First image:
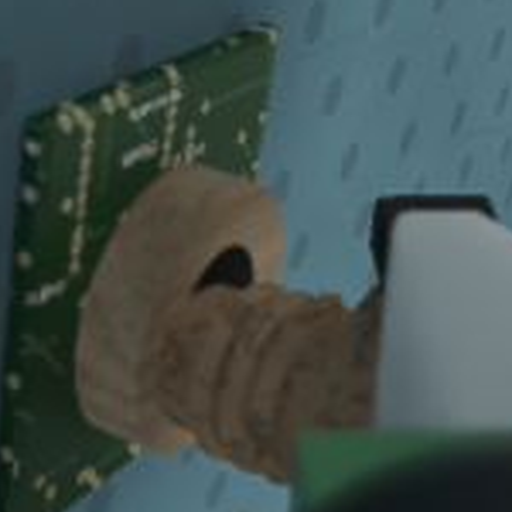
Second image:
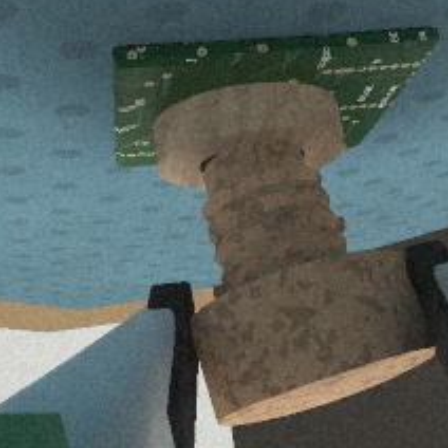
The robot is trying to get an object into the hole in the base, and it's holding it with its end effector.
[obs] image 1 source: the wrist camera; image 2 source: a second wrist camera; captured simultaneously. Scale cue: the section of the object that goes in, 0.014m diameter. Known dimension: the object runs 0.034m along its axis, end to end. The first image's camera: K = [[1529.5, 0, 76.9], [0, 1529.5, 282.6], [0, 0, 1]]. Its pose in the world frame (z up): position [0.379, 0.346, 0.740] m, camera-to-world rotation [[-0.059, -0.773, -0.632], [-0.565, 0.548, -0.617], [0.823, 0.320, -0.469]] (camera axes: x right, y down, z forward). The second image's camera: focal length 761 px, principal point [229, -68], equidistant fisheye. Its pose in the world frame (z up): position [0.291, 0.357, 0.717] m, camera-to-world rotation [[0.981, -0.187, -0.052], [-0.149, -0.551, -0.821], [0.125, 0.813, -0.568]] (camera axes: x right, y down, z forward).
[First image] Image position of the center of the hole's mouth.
[213, 320]
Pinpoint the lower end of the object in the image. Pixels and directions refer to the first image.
[200, 355]
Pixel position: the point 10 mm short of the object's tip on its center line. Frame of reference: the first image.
[287, 386]
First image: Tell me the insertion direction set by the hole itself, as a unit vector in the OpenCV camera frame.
[-0.82, -0.32, 0.47]
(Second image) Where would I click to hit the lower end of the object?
[250, 161]
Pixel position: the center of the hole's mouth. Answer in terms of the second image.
[252, 162]
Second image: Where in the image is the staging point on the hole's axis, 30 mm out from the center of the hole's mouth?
[281, 364]
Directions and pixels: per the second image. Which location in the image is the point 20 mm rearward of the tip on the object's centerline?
[294, 292]
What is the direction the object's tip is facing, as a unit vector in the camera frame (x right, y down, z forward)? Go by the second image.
[-0.27, -0.70, 0.66]
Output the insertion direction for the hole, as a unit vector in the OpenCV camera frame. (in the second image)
[-0.13, -0.81, 0.57]
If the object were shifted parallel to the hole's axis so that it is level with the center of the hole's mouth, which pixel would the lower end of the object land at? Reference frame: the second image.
[248, 151]
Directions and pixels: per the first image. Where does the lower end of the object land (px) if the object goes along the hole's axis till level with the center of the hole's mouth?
[186, 350]
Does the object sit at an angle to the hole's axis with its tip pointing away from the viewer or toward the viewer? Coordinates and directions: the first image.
away
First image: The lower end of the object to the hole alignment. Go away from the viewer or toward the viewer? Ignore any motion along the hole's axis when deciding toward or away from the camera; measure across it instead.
away
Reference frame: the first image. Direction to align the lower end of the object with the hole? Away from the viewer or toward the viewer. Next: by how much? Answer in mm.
3.7 mm away
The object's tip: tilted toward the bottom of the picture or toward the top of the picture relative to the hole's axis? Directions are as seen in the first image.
down
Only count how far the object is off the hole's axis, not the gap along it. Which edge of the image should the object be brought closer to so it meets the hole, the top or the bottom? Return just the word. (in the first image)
top
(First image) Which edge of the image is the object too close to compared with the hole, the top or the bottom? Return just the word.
bottom
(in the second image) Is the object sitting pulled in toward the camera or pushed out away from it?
Pulled in toward the camera, 5.1 mm.
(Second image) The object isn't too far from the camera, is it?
No, it isn't.
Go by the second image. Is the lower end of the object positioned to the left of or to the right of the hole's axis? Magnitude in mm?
0.2 mm left
